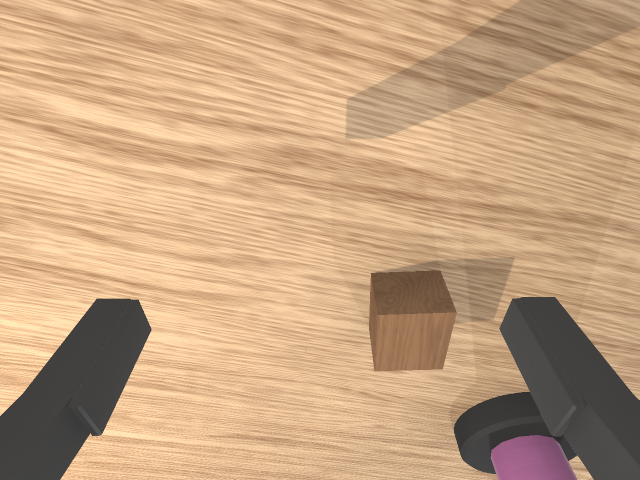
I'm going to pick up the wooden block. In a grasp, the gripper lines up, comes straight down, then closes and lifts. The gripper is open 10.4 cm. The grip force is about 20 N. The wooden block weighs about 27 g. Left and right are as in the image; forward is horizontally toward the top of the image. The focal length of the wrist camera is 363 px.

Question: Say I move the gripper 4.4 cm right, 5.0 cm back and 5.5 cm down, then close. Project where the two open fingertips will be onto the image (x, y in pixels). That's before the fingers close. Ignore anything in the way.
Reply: [308, 298] and [519, 298]

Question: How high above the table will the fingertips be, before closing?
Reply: 1.5 cm

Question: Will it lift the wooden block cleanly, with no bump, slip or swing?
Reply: Yes
